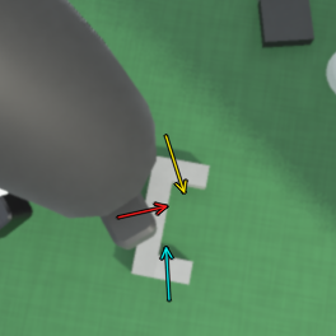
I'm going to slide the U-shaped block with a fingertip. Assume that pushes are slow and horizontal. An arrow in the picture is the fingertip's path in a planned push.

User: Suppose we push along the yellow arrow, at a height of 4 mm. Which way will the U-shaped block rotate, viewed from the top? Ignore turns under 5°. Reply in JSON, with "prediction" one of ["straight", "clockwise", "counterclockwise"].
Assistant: {"prediction": "clockwise"}
